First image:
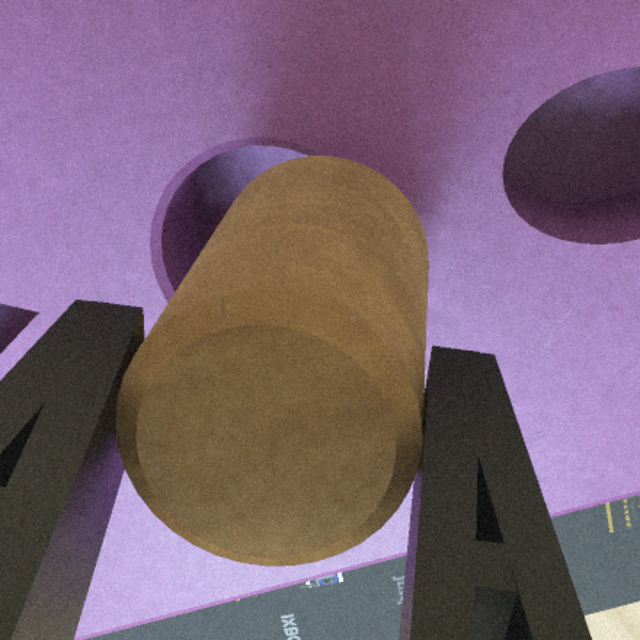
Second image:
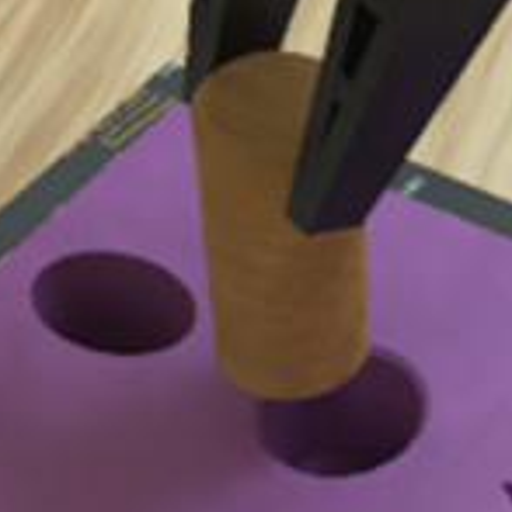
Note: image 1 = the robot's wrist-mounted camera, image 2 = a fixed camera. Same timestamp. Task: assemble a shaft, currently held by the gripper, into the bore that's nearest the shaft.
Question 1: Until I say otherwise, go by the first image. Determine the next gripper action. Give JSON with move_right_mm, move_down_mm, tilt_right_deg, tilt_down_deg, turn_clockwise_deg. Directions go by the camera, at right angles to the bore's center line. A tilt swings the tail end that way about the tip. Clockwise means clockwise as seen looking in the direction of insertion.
{"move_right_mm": -6.6, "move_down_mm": 1.6, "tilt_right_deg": 1, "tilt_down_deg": -2, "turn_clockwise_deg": 0}
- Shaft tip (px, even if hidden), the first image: [326, 254]
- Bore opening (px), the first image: [266, 252]
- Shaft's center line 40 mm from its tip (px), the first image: [273, 425]
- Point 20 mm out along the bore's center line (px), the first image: [241, 310]
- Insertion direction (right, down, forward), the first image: [-0.08, -0.37, 0.93]
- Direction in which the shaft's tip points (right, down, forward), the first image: [-0.06, -0.39, 0.92]
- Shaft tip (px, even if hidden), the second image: [293, 349]
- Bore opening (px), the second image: [340, 408]
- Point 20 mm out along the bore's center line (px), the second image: [329, 301]
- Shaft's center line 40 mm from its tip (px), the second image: [276, 116]
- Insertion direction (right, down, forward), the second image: [-0.01, 0.77, 0.63]
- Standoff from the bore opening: 7 mm
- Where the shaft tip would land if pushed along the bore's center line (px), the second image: [298, 387]
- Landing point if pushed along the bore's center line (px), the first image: [331, 235]
